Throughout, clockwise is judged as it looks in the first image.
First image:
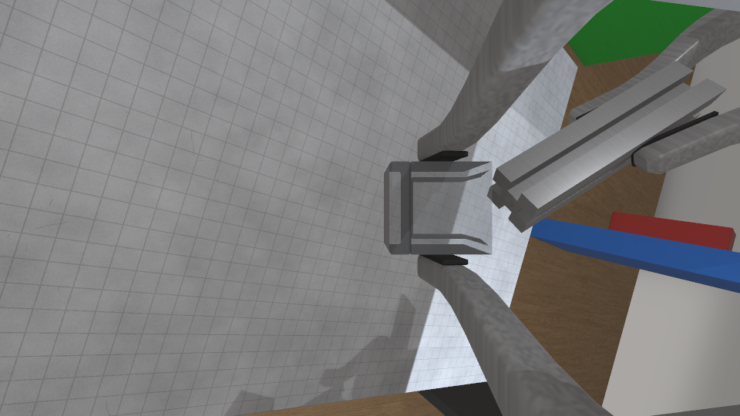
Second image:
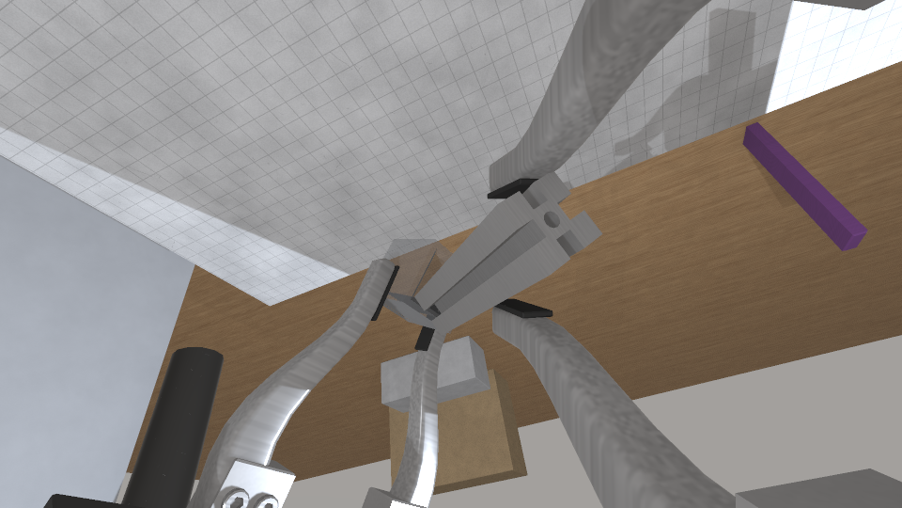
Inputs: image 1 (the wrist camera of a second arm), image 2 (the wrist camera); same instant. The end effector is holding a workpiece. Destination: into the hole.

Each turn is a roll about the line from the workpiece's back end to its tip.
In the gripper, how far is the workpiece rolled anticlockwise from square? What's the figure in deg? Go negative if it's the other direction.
-29
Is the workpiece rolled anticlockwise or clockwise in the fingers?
clockwise
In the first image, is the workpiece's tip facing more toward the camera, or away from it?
toward
